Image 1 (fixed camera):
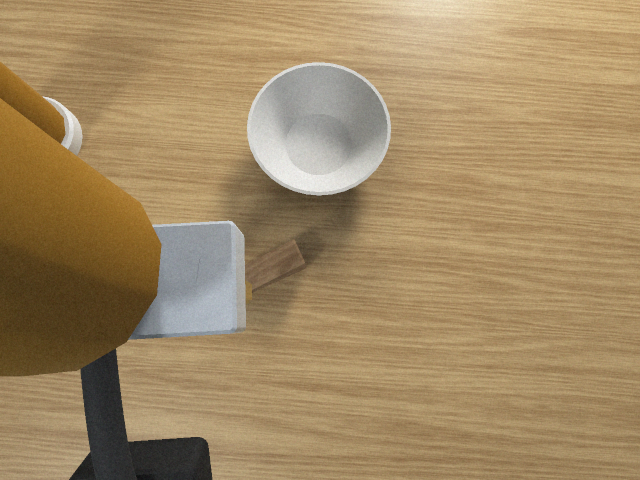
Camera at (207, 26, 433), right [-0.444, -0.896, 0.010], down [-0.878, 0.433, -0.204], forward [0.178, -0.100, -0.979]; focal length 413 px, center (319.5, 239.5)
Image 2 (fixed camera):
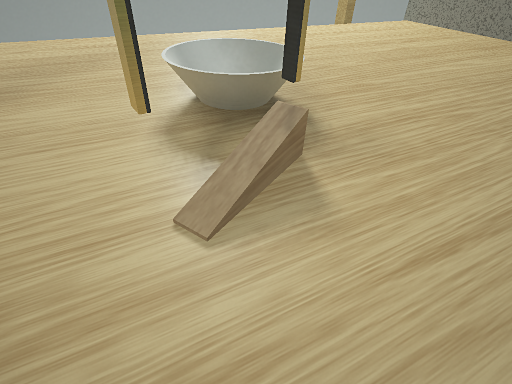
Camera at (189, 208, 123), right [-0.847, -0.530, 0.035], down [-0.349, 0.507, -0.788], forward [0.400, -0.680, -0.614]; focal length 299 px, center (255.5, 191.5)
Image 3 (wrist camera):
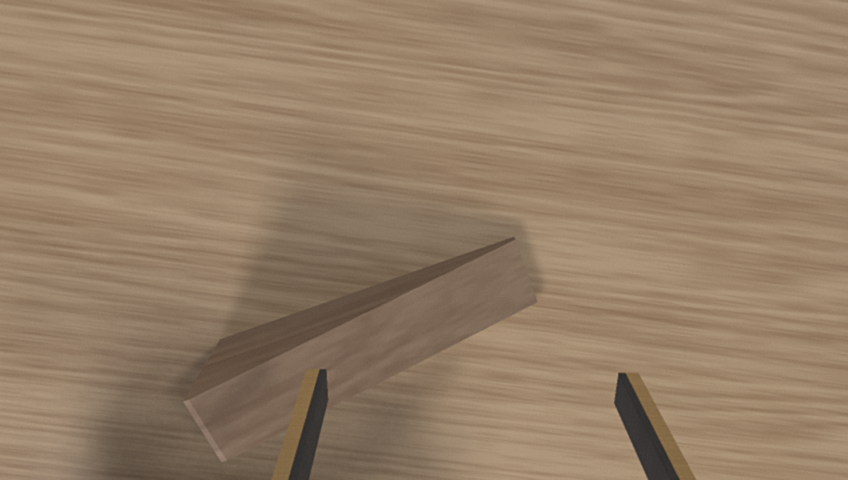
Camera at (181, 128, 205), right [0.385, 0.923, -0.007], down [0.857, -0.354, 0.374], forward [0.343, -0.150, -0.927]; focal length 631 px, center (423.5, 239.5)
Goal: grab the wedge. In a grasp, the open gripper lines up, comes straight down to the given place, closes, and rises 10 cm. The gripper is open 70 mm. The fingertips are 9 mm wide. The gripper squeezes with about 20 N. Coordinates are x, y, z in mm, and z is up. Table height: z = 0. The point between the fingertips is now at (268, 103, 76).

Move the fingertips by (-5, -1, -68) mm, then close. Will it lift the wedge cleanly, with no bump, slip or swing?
No.
